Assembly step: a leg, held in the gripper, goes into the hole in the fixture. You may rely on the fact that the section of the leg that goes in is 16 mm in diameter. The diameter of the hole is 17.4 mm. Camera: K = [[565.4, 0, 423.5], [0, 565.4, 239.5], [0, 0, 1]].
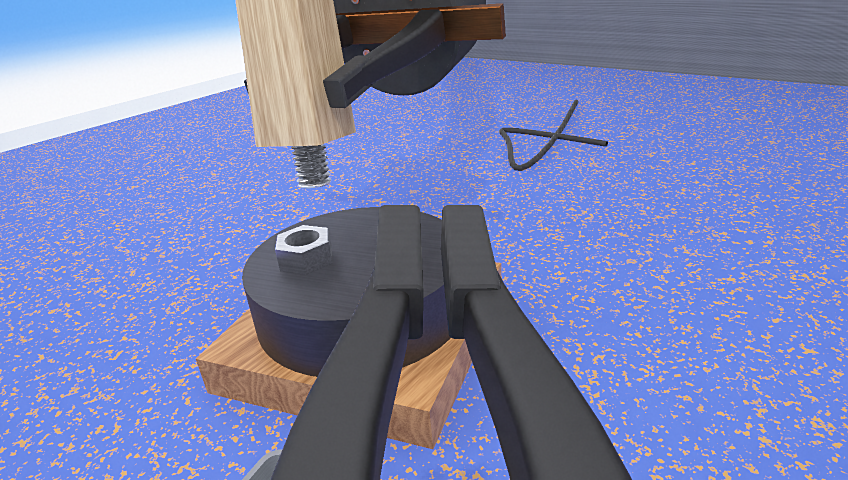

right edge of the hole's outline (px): (319, 234)
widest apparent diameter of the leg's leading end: 31 px
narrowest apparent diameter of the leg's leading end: 7 px
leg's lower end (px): (314, 184)
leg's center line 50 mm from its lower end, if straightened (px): (294, 75)
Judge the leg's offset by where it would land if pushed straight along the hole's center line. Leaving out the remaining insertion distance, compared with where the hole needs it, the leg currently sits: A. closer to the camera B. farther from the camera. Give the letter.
A
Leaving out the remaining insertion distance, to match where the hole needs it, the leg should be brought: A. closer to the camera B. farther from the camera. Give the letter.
B
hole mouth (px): (302, 237)
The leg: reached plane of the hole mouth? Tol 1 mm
no
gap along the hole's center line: 30 mm
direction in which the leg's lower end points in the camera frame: [0.09, 0.94, 0.33]
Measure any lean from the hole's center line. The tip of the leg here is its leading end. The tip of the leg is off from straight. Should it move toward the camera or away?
away
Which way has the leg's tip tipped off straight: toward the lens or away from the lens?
Toward the lens, by 9.3°.
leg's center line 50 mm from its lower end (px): (297, 73)
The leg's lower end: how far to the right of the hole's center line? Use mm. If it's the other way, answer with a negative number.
11
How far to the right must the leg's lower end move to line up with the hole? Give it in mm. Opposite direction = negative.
-11
